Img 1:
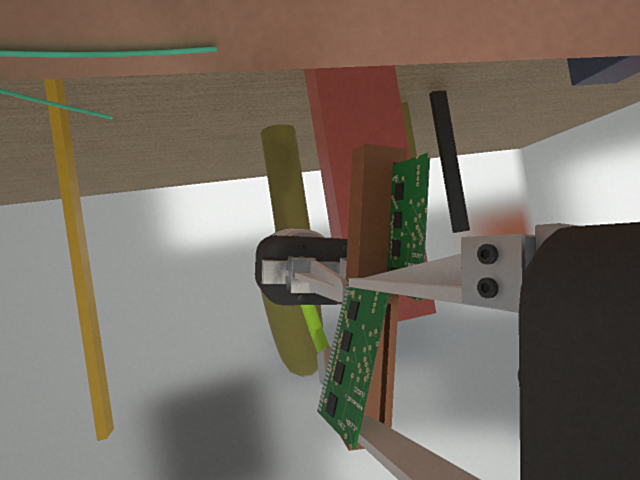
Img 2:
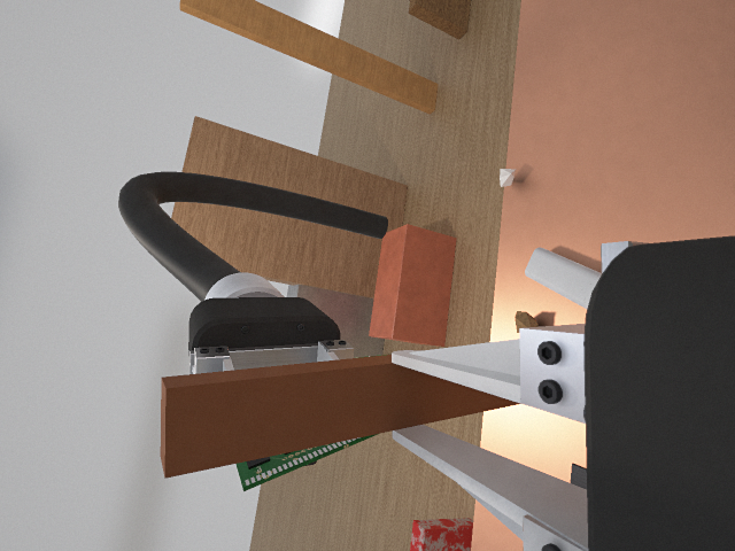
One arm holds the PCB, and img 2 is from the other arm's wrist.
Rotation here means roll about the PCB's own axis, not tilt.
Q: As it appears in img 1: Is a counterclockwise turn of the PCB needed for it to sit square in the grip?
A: Yes

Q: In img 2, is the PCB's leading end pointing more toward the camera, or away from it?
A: Toward

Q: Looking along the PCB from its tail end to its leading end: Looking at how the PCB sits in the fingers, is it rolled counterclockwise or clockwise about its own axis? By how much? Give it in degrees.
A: Clockwise, 14 deg
